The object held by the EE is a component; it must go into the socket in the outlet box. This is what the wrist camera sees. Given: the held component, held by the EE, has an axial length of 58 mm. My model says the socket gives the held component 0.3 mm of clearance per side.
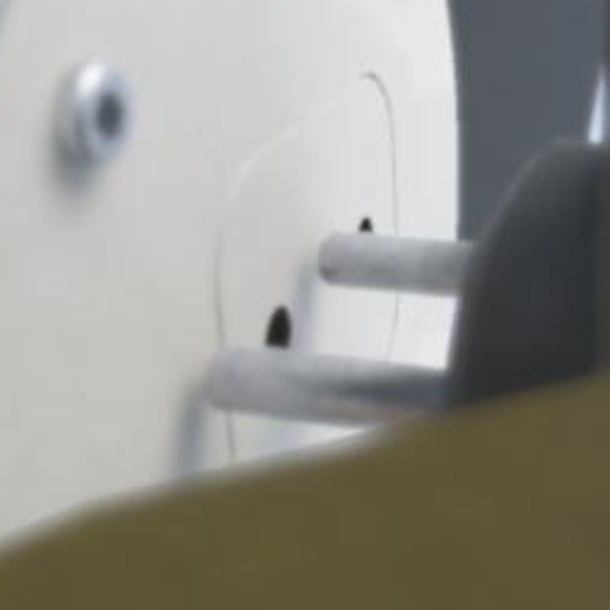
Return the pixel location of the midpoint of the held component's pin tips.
(276, 311)

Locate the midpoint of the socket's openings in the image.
(325, 286)

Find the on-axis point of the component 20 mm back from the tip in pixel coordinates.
(556, 341)

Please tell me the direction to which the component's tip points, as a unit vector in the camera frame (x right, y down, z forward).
[-0.96, -0.08, 0.26]

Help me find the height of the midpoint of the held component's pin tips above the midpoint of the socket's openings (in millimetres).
1.4 mm

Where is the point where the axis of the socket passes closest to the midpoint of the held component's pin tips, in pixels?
(341, 288)

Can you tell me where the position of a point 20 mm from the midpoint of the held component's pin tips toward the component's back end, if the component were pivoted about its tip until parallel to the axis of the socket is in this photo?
(556, 341)

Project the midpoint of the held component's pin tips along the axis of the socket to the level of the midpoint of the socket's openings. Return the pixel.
(258, 309)

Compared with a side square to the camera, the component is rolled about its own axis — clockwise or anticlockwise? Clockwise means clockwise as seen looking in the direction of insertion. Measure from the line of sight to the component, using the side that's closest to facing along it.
Anticlockwise

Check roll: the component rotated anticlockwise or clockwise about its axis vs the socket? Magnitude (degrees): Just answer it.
Anticlockwise, 1°

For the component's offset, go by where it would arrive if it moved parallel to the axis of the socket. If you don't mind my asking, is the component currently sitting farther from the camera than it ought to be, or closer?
closer
